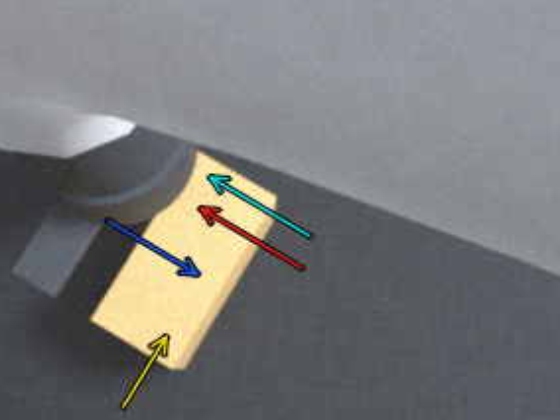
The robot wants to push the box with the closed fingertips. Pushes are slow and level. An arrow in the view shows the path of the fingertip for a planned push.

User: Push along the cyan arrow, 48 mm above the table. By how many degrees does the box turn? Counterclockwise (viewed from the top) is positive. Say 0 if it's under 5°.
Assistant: 35
